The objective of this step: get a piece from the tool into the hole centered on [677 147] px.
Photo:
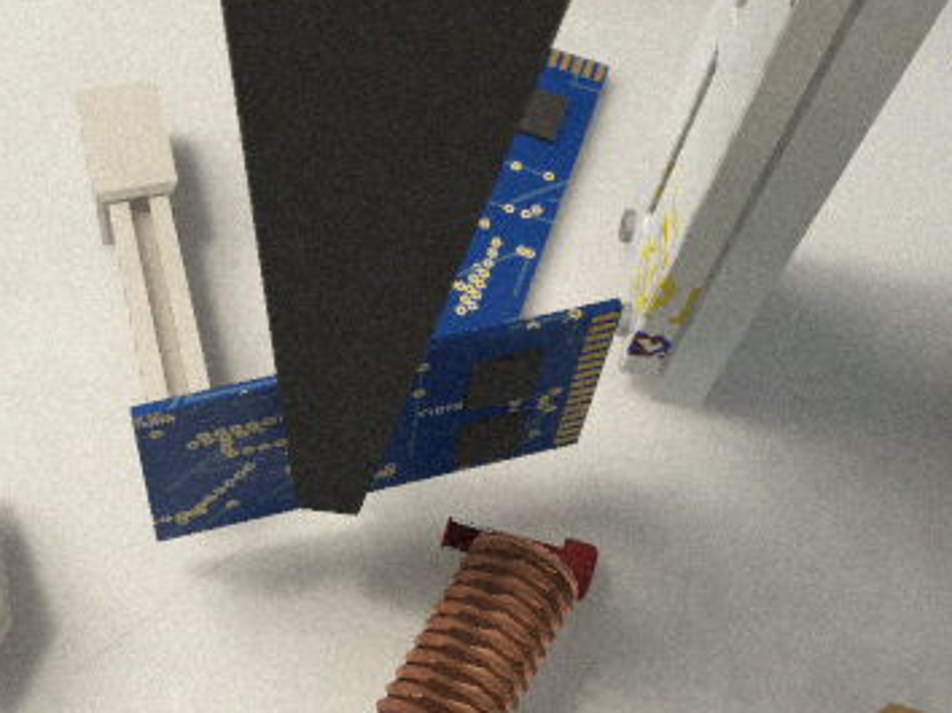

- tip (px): (597, 375)
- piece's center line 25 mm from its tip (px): (416, 417)
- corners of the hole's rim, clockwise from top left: (716, 46), (716, 67), (644, 232), (645, 213)
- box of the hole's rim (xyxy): [644, 46, 716, 232]
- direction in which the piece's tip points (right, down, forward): [0.97, -0.24, 0.11]
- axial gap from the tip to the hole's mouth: 7.3 mm
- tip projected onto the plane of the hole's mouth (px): (652, 382)
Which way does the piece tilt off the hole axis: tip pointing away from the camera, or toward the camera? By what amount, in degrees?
13° away
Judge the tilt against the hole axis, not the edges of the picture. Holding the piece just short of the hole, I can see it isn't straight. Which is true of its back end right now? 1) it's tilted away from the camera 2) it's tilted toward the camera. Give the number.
2
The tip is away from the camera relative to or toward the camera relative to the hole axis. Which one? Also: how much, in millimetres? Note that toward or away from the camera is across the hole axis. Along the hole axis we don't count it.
10.7 mm toward
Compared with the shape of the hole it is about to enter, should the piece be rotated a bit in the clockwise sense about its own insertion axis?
Yes
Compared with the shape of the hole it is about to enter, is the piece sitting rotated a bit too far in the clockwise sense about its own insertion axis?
No
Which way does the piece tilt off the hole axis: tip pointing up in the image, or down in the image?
up
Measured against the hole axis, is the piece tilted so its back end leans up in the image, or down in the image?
down
